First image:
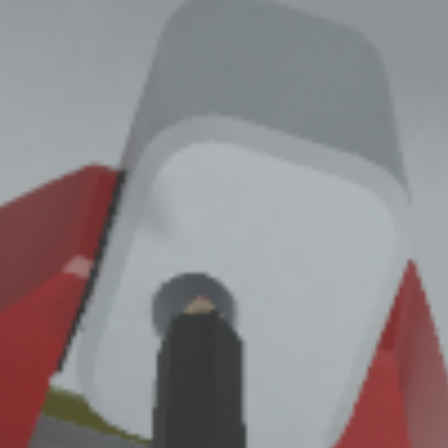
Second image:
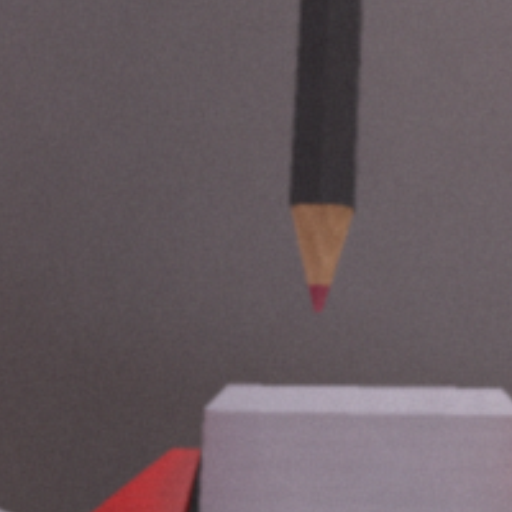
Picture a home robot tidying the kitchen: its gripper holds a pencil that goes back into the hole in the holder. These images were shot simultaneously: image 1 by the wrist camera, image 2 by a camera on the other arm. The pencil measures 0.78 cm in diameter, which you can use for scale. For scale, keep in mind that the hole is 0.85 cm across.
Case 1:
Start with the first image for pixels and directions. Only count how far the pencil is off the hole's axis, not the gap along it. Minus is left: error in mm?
0.6 mm
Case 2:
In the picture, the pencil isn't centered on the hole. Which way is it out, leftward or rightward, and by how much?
Rightward, 0.6 mm
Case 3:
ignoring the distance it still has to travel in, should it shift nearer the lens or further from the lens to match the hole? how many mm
further from the lens, 5.1 mm
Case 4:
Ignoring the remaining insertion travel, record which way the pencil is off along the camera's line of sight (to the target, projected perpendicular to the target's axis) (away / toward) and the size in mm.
Toward, 5.1 mm
